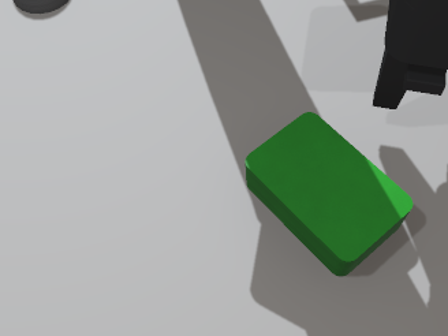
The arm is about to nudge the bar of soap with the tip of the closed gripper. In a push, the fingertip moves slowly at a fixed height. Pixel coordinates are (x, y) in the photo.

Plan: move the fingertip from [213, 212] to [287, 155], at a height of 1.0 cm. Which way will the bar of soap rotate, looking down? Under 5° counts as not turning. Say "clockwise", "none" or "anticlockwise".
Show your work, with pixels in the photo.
In the photo, it goes mostly right.
The center of mass is at [324, 192].
The push's line passes above the center of mass.
Pushing right, above the center of mass, turns it clockwise.
Answer: clockwise
